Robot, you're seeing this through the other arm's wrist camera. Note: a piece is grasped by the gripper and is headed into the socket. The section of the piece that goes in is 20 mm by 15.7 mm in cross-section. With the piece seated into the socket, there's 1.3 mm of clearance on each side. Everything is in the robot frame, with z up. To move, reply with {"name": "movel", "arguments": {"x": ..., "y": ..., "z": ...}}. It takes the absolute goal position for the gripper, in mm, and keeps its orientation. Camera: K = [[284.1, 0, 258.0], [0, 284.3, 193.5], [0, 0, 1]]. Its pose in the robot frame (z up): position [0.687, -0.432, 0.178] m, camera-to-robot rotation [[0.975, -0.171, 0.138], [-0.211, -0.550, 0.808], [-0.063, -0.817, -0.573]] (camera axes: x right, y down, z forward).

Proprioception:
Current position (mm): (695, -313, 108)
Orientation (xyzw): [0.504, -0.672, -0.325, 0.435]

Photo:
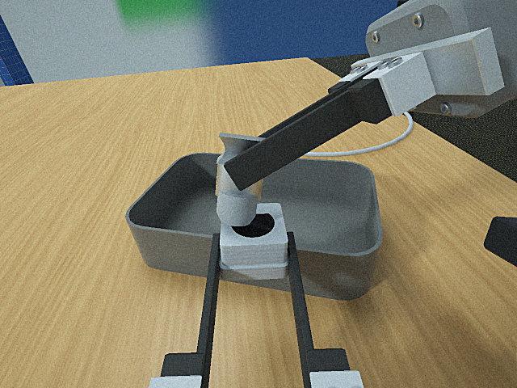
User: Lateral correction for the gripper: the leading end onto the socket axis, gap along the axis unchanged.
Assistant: {"name": "movel", "arguments": {"x": 704, "y": -315, "z": 107}}
